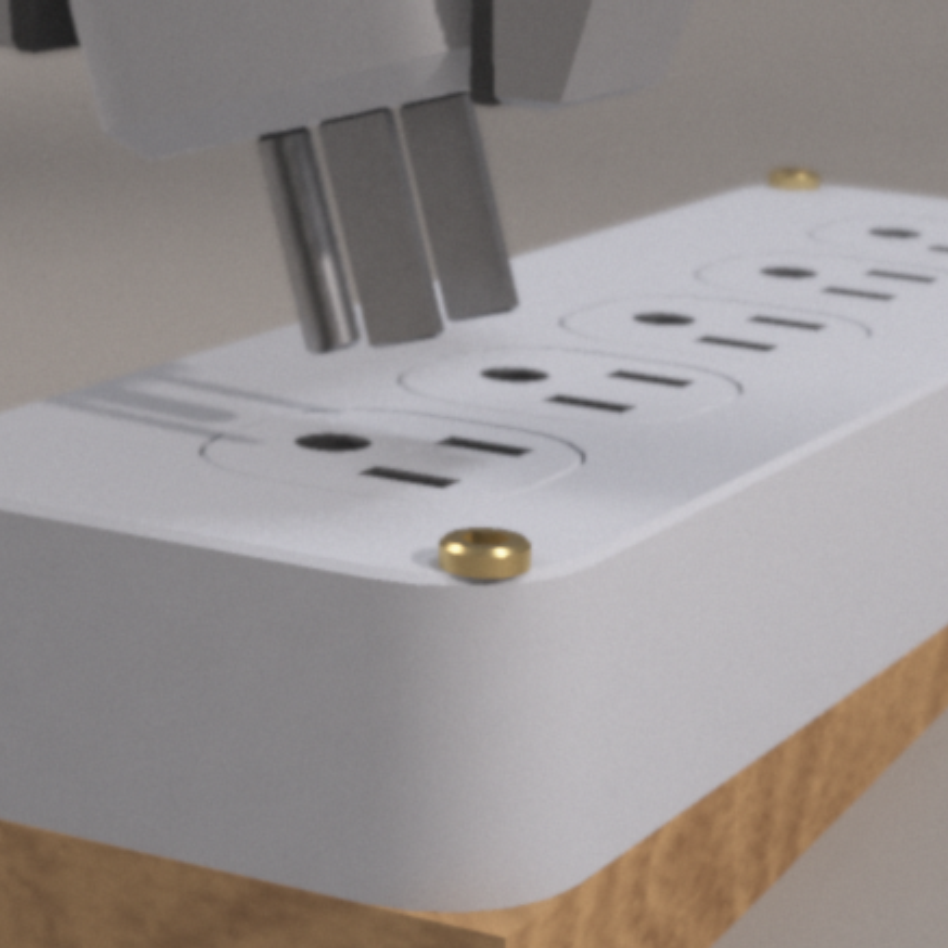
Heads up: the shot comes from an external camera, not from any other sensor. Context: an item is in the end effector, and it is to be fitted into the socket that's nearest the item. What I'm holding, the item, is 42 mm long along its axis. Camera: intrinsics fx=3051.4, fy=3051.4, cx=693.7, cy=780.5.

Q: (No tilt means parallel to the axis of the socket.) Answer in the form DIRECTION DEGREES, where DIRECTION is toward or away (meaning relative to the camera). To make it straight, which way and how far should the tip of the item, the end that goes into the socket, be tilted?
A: away 8

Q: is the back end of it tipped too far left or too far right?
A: left

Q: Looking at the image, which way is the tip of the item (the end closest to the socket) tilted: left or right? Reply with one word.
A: right
